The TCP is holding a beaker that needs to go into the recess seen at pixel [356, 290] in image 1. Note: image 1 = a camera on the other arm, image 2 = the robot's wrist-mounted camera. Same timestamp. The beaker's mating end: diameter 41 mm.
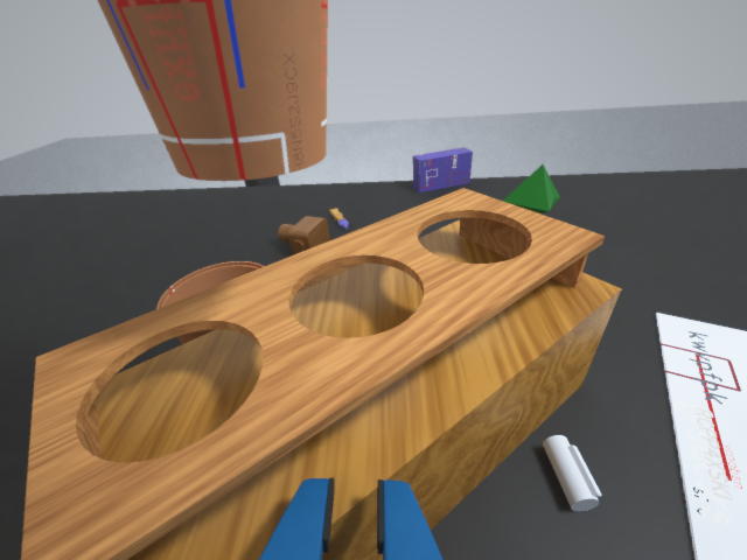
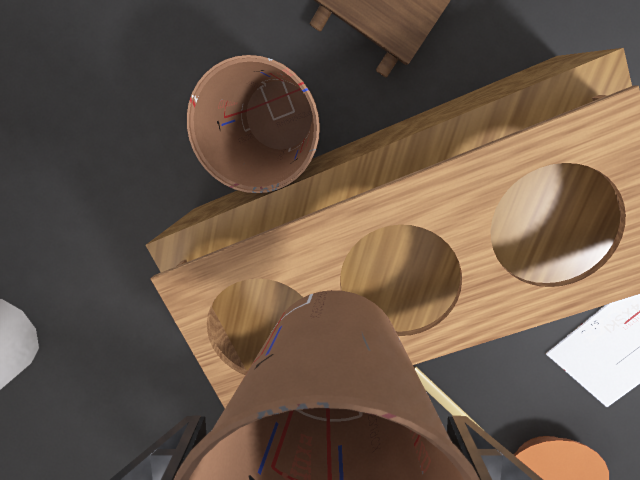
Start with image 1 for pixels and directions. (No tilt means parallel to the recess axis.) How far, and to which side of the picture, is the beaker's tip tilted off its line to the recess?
2.4° to the left

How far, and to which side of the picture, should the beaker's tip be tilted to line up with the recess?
2.4° to the right

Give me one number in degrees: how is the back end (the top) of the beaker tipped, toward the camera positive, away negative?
-2.1°
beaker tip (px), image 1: [254, 158]
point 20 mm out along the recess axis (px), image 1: [350, 245]
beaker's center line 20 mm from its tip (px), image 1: [237, 79]
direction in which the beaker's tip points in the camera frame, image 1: [0.03, 0.84, 0.54]
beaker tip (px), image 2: [334, 348]
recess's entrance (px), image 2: [400, 282]
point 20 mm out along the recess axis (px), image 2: [403, 303]
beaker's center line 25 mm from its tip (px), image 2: [332, 393]
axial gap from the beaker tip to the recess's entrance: 54 mm
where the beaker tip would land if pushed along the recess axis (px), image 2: [342, 282]
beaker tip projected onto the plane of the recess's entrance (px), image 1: [291, 304]

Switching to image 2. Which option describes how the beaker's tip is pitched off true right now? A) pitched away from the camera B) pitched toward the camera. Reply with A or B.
A

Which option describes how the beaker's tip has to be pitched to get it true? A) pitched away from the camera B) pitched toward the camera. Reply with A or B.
B
